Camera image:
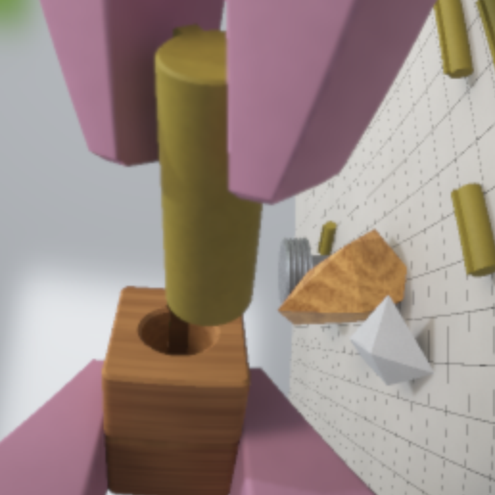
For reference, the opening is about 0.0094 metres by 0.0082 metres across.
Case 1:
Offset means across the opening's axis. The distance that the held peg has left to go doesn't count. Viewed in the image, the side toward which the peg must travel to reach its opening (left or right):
Left
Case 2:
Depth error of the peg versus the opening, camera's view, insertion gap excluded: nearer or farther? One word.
nearer
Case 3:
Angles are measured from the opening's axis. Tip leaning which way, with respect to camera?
Away from the camera.
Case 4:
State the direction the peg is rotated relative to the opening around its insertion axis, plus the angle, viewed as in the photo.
counterclockwise, 24°
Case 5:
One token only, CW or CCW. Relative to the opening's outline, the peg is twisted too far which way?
CCW
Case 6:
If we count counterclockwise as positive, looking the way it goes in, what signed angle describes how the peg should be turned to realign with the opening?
-24°
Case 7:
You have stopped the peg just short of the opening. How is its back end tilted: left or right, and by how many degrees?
Left, 2°
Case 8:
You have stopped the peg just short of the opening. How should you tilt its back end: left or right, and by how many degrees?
Right, 2°
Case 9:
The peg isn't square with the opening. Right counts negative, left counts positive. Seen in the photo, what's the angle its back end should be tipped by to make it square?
-2°
